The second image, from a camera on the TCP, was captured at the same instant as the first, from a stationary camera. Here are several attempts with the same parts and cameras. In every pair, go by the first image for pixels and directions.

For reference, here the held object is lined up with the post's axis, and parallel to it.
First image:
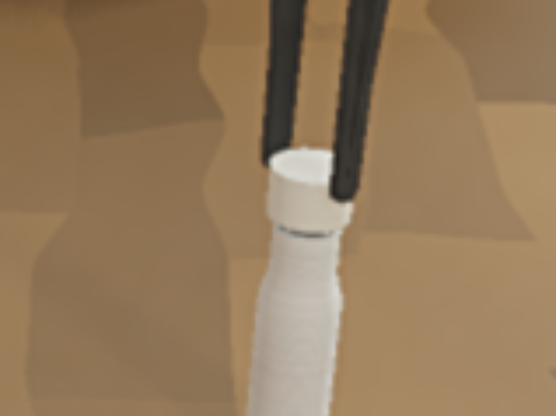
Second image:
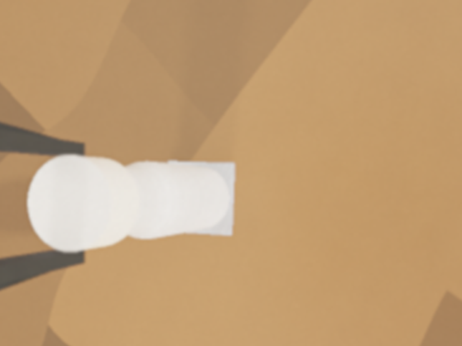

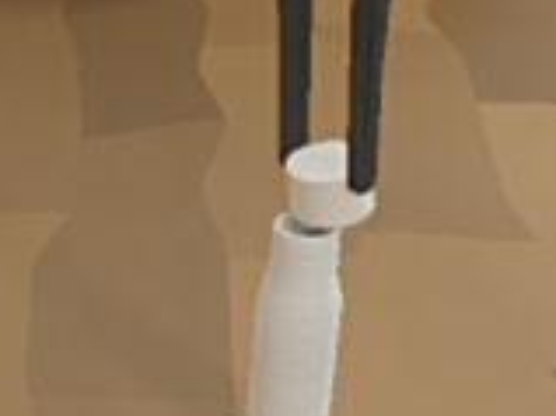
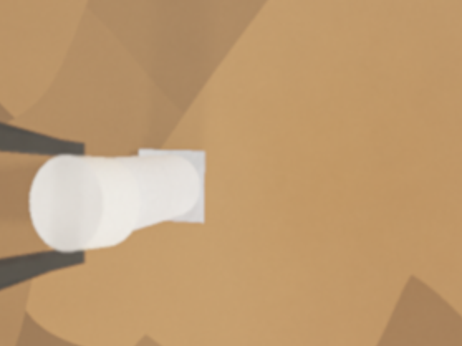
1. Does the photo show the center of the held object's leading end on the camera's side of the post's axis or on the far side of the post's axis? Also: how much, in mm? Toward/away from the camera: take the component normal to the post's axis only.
Far side, 8.2 mm
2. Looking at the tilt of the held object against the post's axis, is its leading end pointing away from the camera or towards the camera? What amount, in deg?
Away, 5.7°
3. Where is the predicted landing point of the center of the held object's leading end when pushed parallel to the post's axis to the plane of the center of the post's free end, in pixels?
x=331, y=215
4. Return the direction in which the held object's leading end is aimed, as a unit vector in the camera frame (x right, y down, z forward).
[0.05, 0.86, 0.50]

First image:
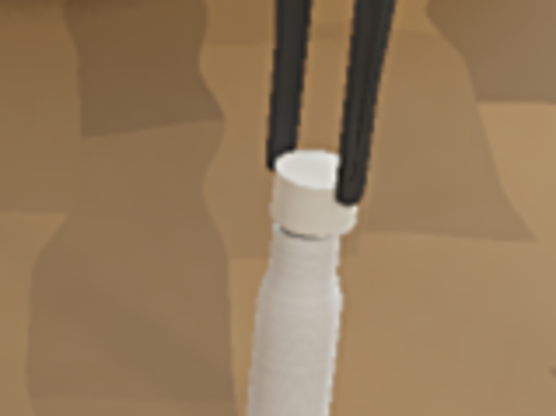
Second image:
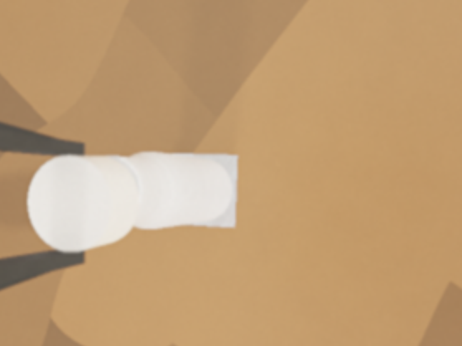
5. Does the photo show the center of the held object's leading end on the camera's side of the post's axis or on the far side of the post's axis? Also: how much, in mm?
Camera's side, 2.3 mm
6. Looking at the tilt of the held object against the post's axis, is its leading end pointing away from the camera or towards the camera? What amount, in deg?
Away, 1.9°
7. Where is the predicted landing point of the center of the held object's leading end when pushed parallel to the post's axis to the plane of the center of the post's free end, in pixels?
x=311, y=229
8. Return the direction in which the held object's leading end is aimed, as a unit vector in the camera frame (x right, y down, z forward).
[-0.16, 0.89, 0.44]
